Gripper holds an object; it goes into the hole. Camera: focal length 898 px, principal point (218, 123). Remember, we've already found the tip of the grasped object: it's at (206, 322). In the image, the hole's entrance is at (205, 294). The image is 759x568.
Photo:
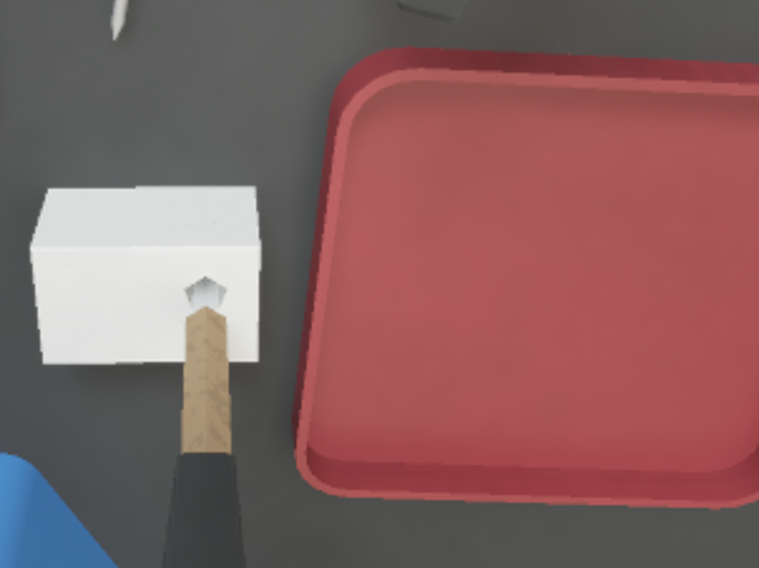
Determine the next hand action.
It's lined up and straight, so push it straight in.
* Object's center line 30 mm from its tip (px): (206, 439)
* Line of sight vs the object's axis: 39°
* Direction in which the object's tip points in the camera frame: [-0.01, -0.45, 0.90]
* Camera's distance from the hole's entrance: 18.6 cm
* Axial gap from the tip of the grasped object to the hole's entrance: 9.1 mm
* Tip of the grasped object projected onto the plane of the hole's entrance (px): (206, 293)
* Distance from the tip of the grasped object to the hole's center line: 0.4 mm
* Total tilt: 0°
